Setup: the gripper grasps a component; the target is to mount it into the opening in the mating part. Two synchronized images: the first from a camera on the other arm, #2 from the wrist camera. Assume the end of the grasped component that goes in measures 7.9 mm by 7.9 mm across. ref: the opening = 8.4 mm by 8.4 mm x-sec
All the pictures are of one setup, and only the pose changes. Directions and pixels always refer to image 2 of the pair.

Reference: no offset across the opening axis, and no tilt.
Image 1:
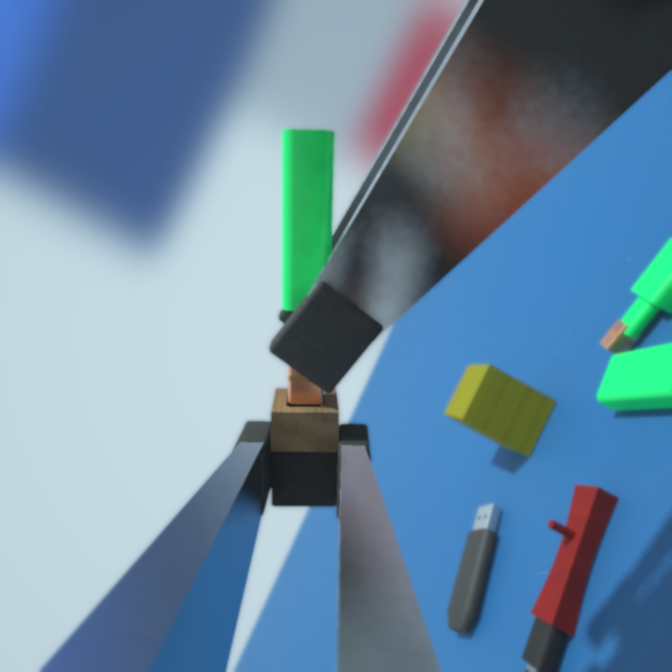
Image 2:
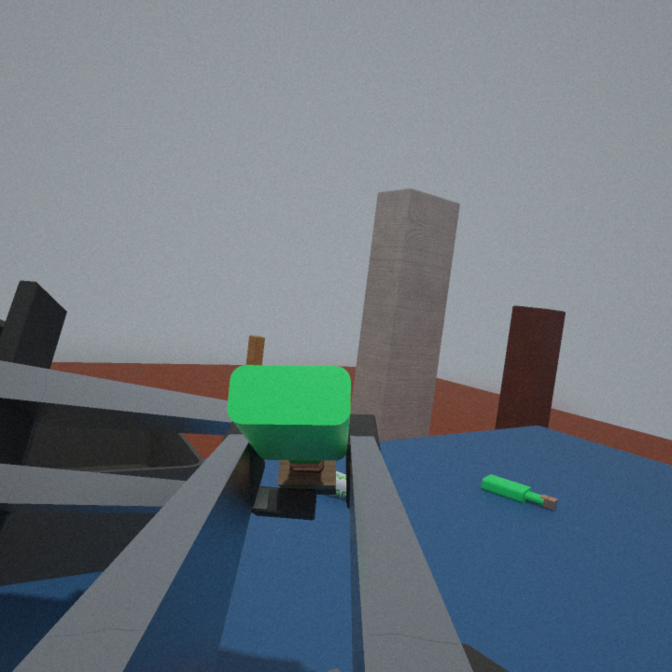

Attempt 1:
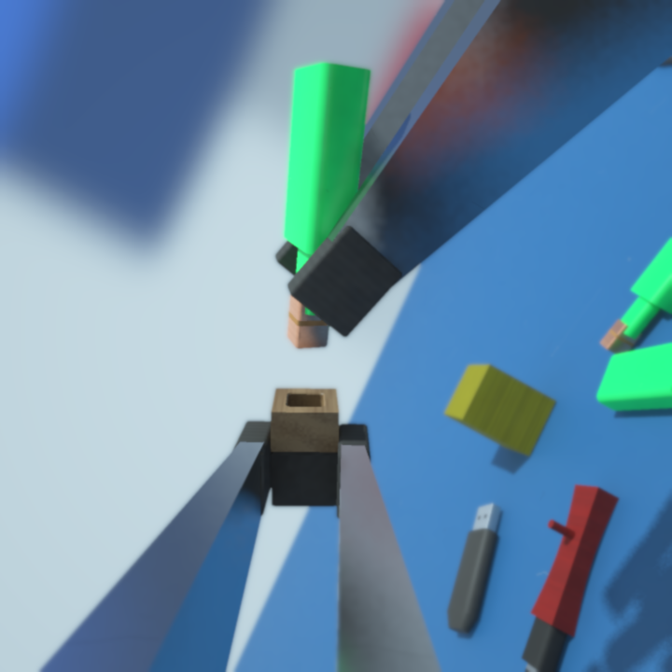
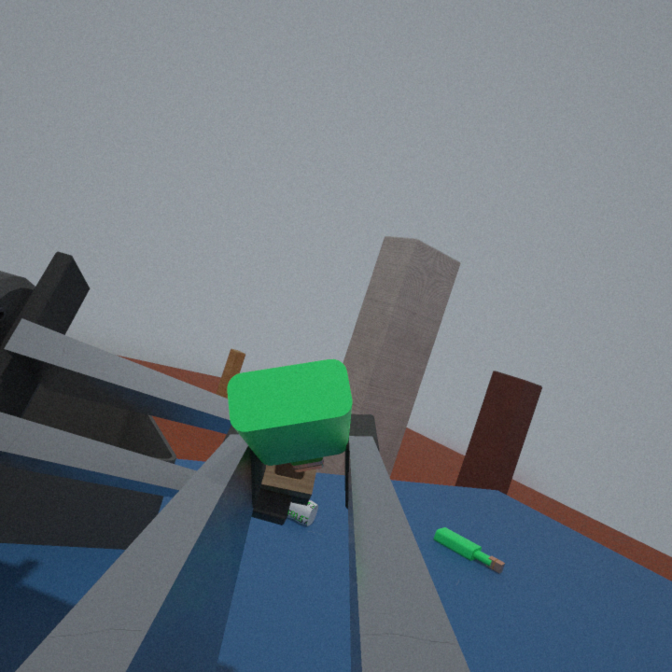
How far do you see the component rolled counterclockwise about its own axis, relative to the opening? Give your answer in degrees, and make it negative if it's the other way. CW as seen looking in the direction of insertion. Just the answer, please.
19.7
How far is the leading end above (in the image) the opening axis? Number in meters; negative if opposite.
-0.001
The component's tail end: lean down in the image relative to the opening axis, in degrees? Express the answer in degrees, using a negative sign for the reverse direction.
3.0
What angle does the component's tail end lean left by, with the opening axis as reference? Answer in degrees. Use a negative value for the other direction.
6.4
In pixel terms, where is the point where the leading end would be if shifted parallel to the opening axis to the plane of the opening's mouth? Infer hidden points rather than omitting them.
[304, 465]
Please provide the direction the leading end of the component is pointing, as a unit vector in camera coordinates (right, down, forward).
[0.01, 0.39, 0.92]

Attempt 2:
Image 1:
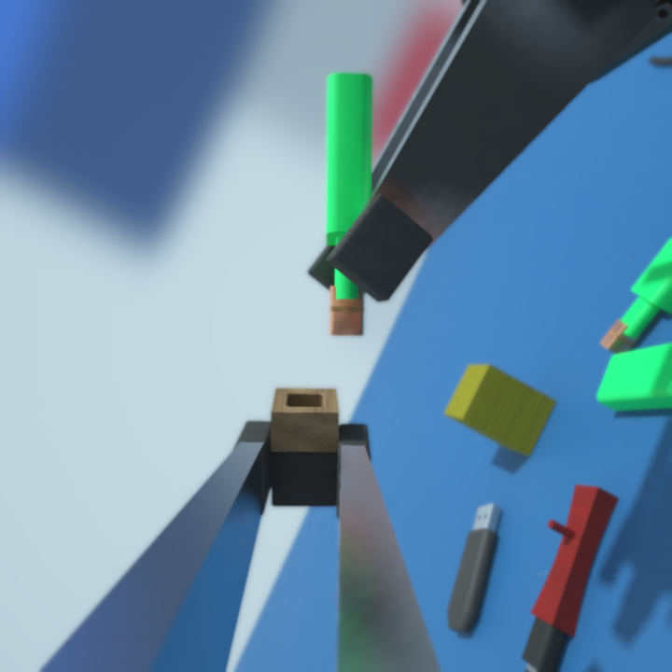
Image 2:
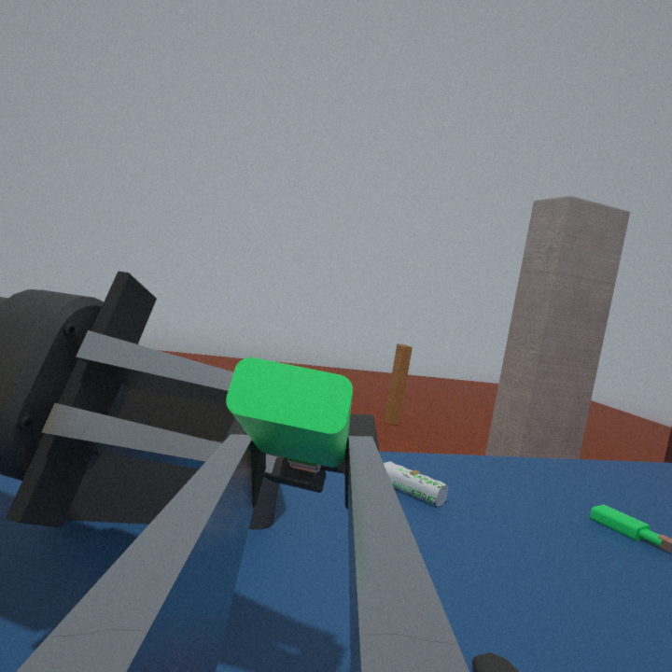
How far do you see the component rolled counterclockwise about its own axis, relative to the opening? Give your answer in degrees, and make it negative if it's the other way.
-1.3
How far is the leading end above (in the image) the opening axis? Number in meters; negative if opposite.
-0.010
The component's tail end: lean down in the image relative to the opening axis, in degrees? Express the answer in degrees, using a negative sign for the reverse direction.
2.4
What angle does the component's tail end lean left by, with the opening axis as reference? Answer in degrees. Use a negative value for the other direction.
-13.9
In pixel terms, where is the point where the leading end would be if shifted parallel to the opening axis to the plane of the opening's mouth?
[321, 465]
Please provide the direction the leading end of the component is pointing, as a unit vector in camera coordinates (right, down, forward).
[0.01, 0.39, 0.92]

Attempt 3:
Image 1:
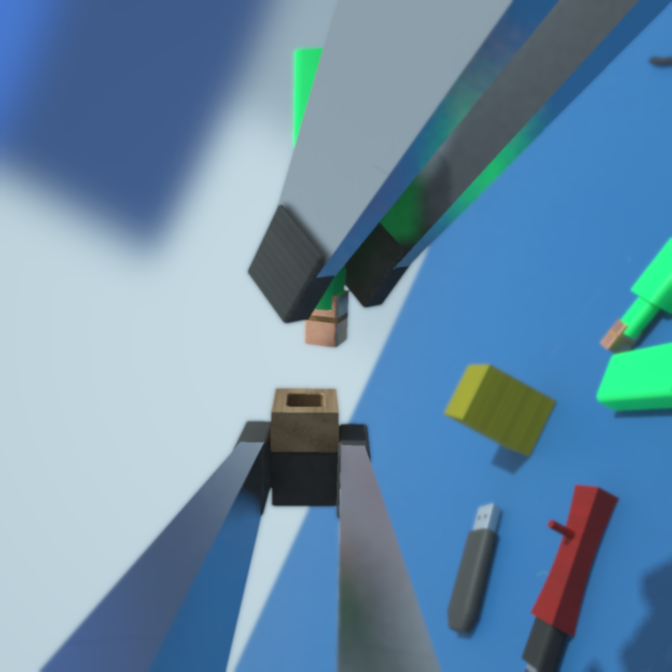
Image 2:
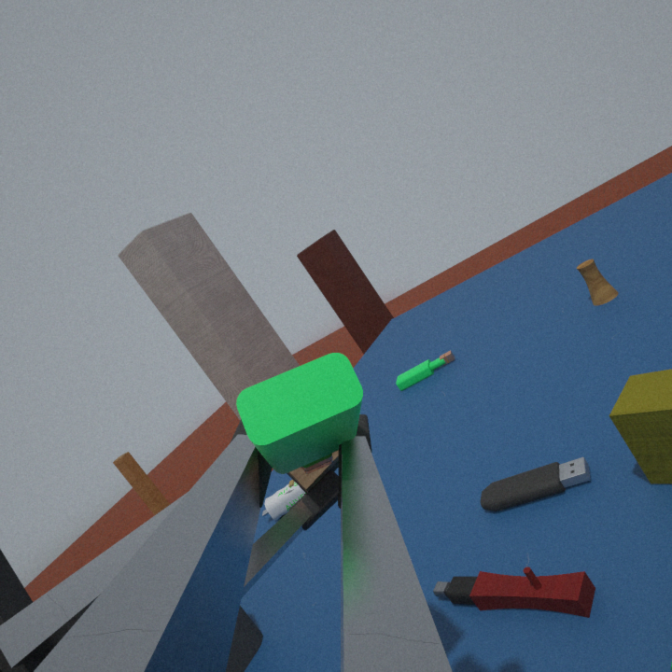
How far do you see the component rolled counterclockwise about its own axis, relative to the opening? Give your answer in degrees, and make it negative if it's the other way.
-22.1
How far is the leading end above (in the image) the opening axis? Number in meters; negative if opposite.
-0.003
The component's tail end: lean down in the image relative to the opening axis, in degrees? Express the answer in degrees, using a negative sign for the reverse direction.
0.6
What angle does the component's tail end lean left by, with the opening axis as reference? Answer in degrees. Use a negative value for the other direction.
0.0
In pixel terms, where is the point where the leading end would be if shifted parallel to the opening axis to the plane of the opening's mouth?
[316, 463]
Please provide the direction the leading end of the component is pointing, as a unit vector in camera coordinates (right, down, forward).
[0.01, 0.38, 0.92]

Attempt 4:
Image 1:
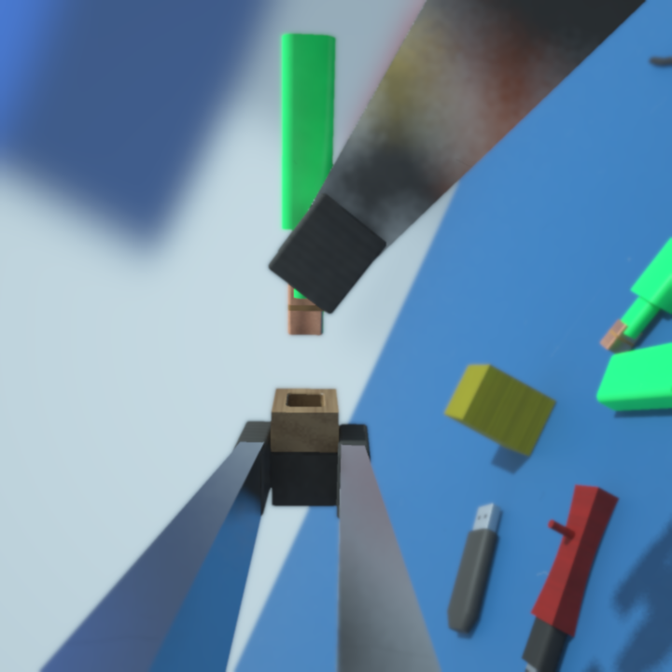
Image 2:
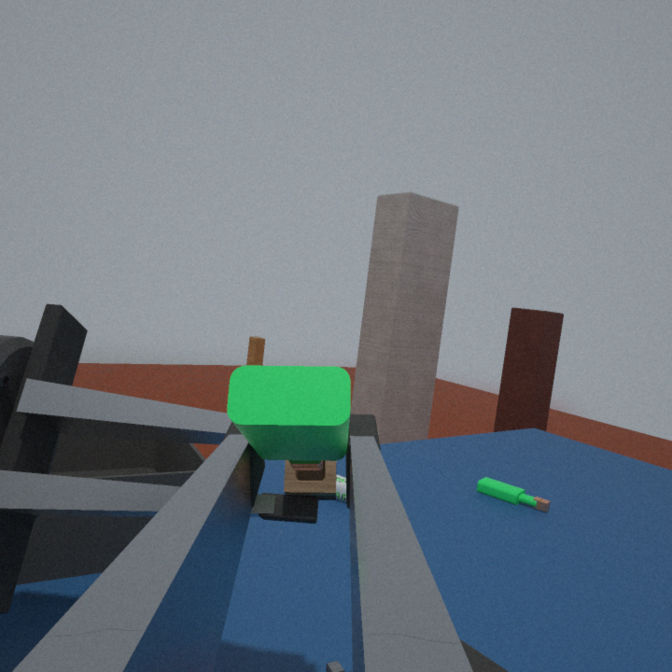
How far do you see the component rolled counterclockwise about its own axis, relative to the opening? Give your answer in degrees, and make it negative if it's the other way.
0.0
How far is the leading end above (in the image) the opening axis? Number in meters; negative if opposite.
0.000
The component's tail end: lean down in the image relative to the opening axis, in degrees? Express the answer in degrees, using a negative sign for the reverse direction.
0.1
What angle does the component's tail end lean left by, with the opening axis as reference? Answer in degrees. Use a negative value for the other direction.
0.1
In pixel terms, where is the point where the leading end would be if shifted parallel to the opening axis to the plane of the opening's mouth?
[310, 465]
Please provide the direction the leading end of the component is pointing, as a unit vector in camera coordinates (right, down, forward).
[0.01, 0.39, 0.92]

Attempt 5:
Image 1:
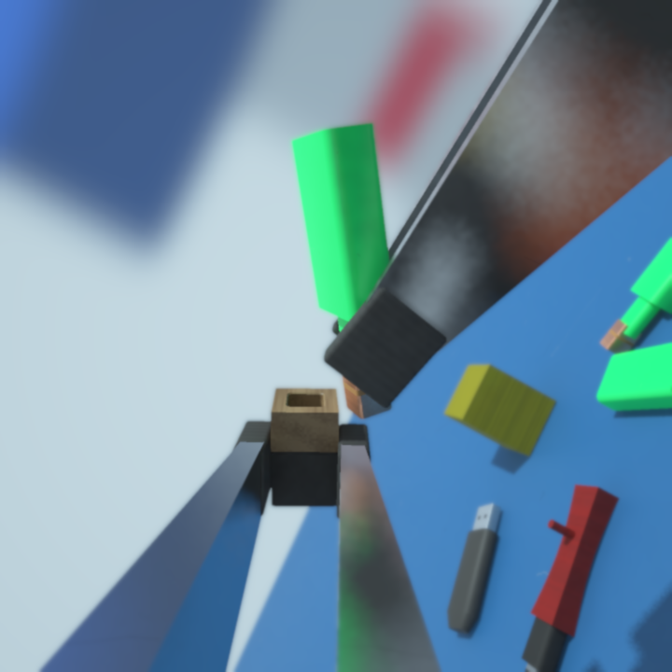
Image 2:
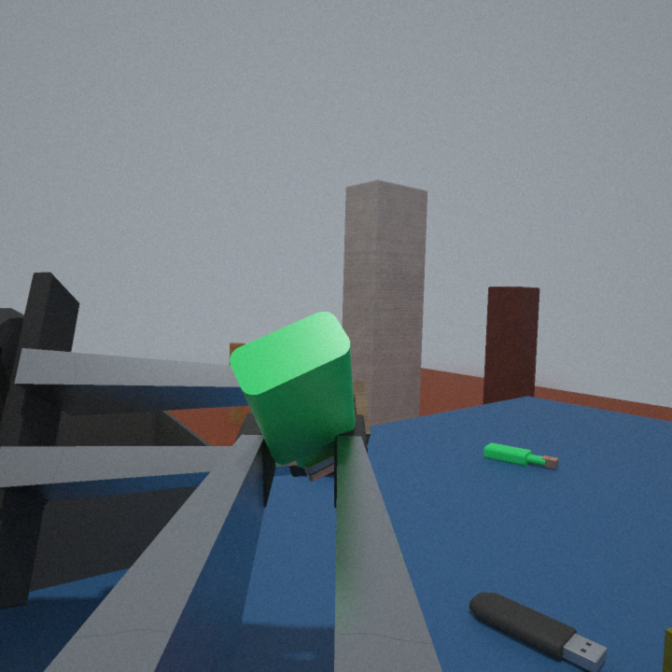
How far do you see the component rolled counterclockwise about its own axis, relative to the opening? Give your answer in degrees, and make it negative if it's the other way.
21.6
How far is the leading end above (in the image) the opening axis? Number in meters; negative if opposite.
-0.015
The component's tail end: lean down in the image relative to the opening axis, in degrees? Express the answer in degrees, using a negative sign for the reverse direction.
-9.8
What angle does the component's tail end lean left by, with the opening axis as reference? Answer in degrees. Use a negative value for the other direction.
3.1
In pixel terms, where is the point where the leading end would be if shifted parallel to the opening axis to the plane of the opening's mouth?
[318, 463]
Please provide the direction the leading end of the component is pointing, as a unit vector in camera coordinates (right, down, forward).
[0.06, 0.54, 0.84]
